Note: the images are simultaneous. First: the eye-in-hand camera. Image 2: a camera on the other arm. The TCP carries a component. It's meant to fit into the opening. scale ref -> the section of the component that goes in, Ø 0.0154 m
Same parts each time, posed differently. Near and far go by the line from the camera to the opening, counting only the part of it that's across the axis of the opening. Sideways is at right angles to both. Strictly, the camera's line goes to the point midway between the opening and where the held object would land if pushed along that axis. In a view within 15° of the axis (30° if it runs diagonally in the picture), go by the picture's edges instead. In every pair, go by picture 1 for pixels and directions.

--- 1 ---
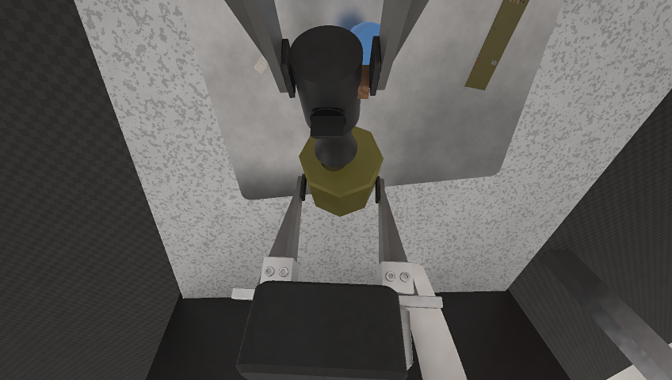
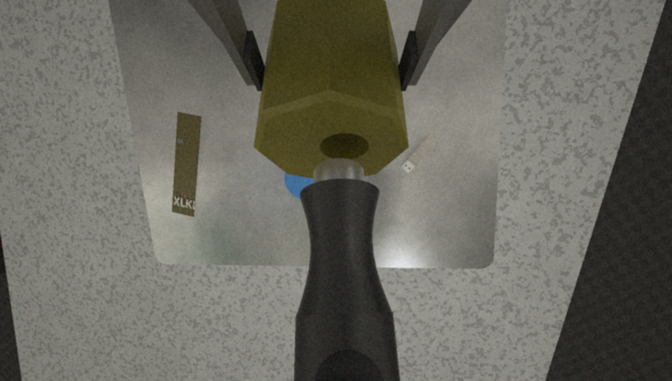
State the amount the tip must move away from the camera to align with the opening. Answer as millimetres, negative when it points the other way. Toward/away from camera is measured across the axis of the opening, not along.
1.7
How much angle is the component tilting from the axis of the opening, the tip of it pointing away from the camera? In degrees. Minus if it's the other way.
0
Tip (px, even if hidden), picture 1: x=336, y=154
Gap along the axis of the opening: 9.1 mm

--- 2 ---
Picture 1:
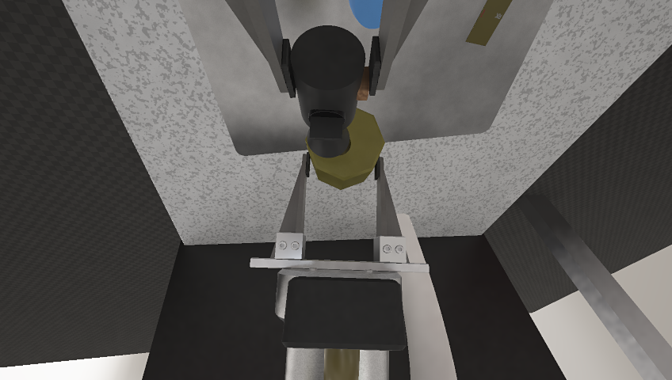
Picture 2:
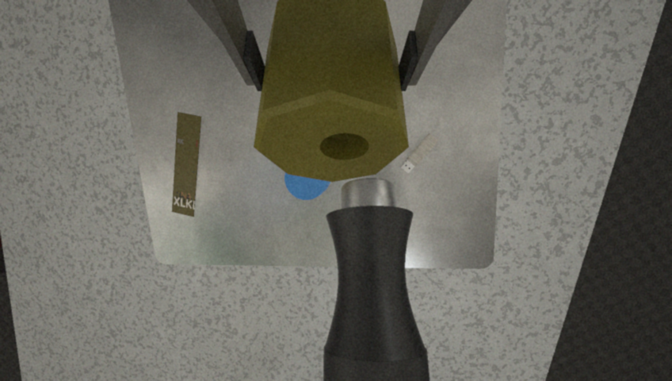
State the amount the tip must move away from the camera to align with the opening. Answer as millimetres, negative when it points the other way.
5.7
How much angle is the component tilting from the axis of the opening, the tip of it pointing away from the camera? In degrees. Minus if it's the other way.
-5
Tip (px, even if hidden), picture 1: x=328, y=143
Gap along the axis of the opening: 16.6 mm

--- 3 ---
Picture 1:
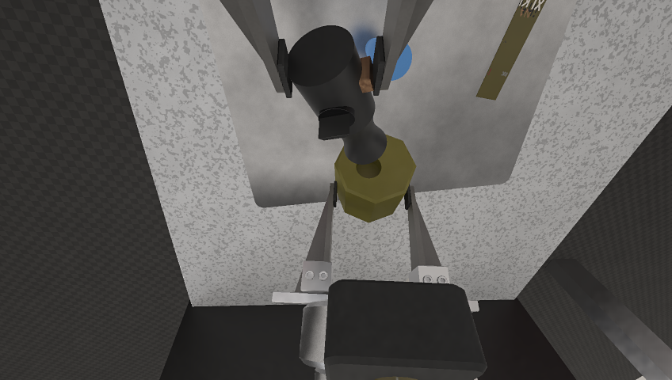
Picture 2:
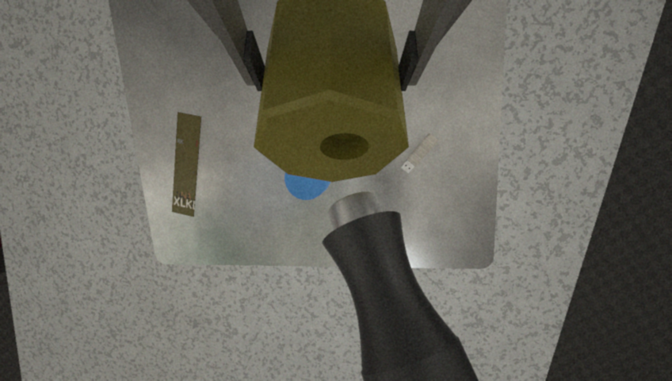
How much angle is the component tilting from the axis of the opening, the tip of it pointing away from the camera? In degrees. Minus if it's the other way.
7
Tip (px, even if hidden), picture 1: x=368, y=151
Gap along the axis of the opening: 19.8 mm

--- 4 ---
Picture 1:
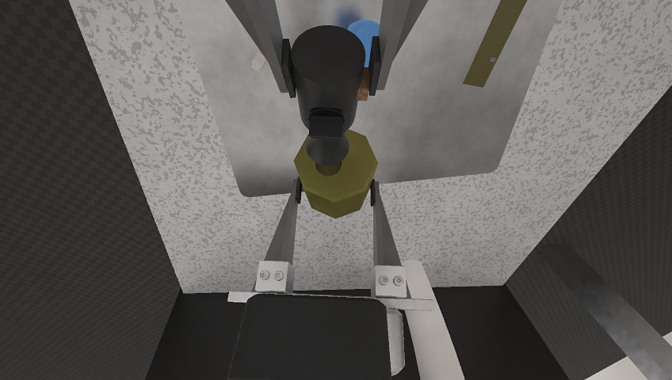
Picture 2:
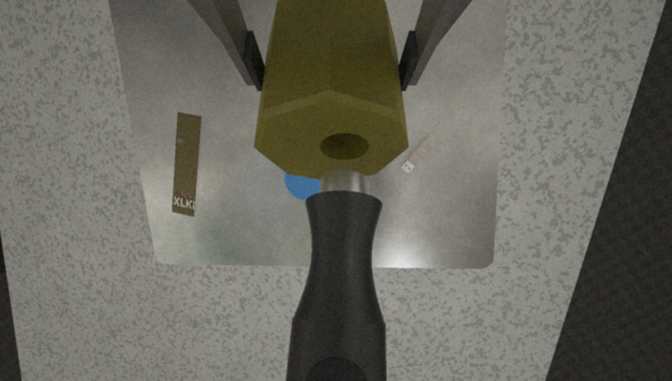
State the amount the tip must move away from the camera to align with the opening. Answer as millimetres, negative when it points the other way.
-2.1
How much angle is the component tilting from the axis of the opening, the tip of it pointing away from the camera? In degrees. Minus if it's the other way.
0
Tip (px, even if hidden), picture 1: x=327, y=152
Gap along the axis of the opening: 10.8 mm

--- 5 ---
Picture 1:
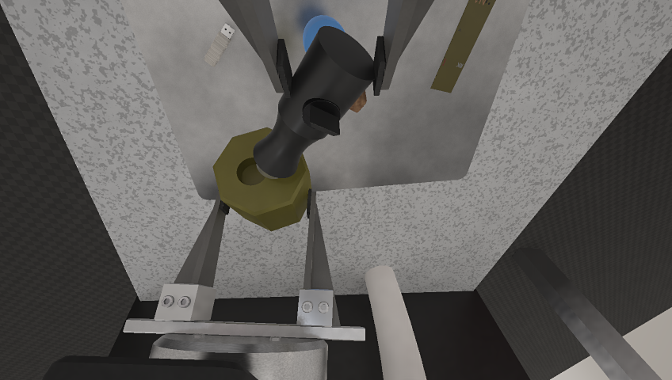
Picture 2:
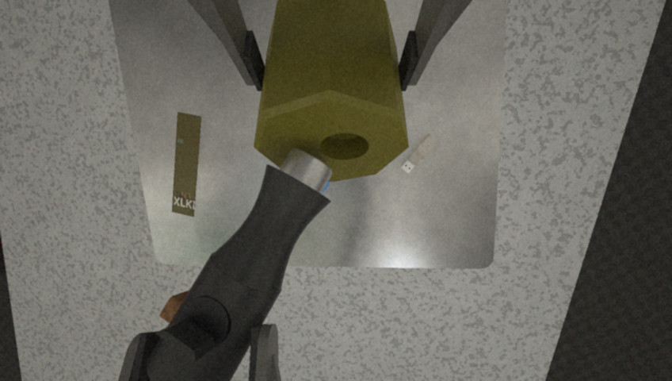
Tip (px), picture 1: x=270, y=166
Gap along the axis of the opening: 4.1 mm

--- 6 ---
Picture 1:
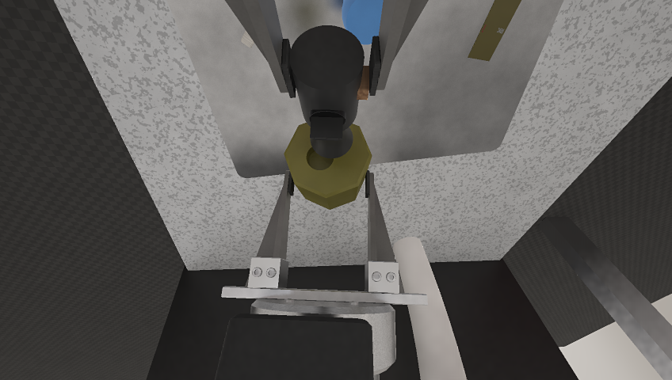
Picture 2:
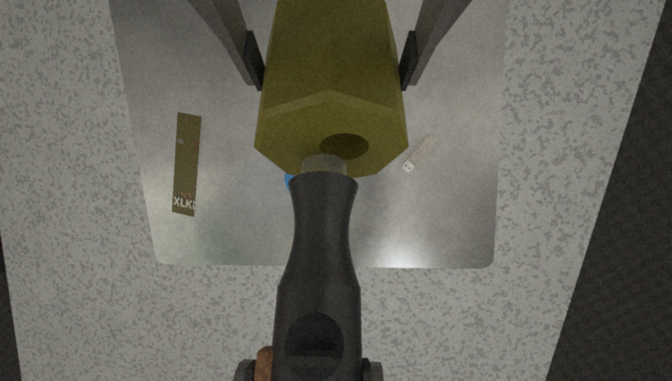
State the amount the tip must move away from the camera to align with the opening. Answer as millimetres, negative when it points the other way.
-5.7
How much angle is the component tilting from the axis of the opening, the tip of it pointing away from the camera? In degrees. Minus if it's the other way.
0
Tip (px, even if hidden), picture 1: x=332, y=144
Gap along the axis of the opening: 2.2 mm
